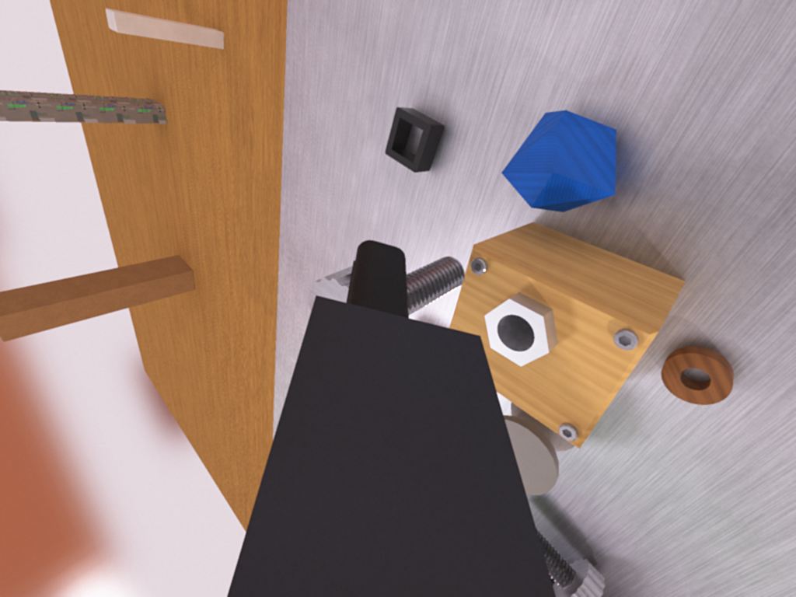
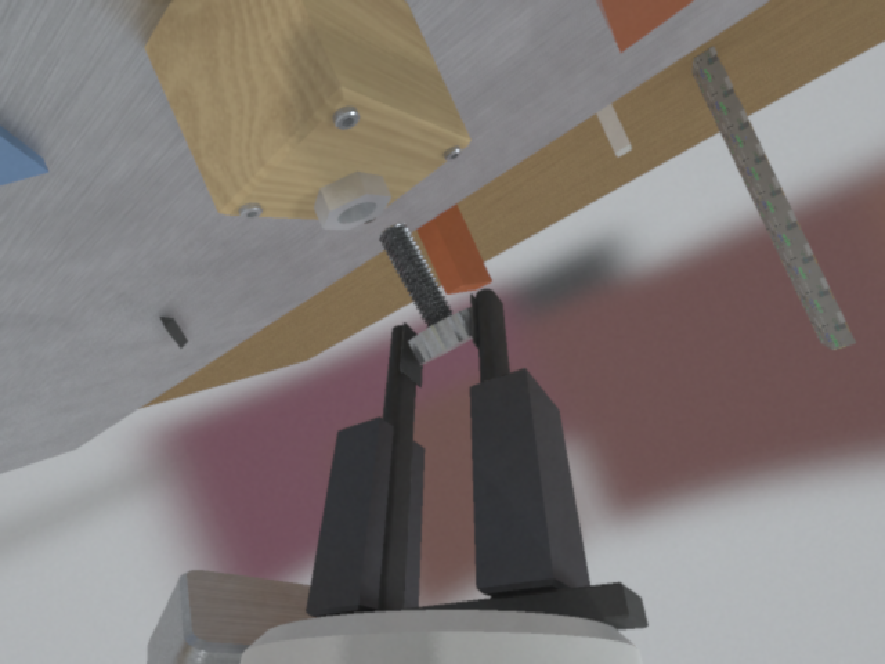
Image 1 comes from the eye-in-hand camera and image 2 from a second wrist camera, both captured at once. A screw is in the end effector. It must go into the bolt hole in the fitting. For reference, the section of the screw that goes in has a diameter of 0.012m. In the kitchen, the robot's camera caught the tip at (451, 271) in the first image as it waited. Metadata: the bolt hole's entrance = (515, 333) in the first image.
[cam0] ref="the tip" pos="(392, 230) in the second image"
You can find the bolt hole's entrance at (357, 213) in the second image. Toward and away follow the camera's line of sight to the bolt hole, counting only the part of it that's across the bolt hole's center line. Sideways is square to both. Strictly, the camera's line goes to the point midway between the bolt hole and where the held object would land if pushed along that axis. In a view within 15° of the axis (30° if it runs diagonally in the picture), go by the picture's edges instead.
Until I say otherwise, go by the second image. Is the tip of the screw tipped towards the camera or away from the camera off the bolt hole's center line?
away

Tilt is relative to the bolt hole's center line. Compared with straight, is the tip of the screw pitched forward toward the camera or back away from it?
The tip is pitched back away from the camera.

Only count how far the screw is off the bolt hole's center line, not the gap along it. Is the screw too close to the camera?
No.

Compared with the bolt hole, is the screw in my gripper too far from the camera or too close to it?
It's too far from the camera.

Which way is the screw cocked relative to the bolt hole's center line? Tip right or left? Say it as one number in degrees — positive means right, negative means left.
-3.7

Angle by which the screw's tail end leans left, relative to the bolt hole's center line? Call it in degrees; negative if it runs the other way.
-3.7
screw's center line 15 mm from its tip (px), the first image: (423, 286)
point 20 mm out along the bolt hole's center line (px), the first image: (483, 358)
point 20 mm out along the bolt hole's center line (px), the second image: (384, 272)
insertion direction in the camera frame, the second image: [-0.42, -0.91, 0.02]
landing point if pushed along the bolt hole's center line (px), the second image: (391, 229)
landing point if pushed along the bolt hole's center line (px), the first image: (452, 271)

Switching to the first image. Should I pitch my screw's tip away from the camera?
Yes.

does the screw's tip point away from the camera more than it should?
no
